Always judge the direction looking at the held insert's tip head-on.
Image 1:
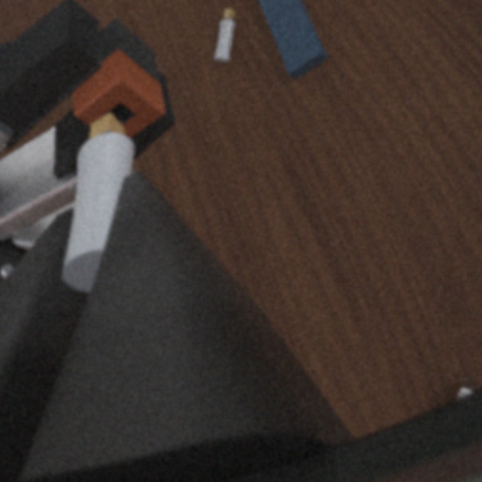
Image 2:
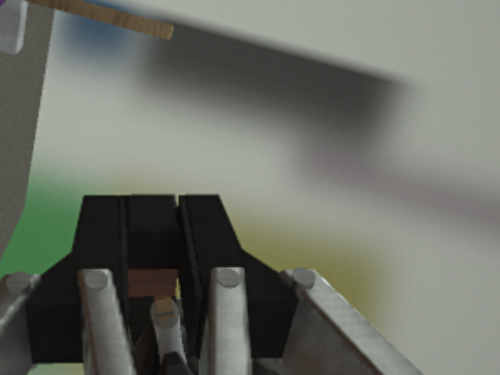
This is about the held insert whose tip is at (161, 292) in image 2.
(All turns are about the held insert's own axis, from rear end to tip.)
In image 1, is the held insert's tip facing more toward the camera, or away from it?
away
